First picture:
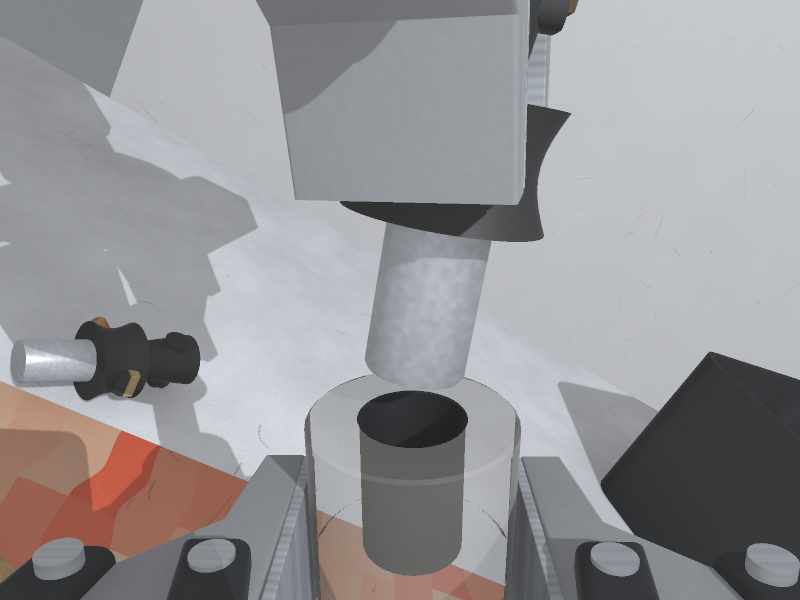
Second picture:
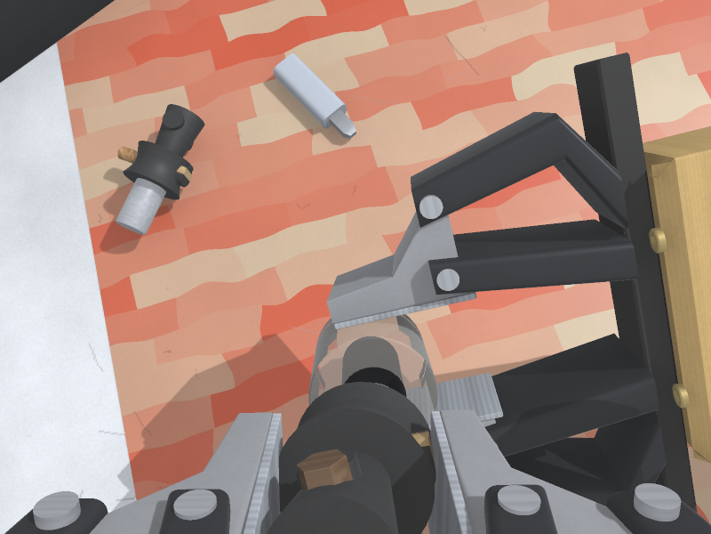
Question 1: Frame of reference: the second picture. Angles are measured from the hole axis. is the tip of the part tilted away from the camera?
yes
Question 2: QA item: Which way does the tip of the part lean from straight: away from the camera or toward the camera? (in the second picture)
The tip leans 8° away from the camera.
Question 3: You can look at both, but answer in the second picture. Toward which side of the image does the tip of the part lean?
Right
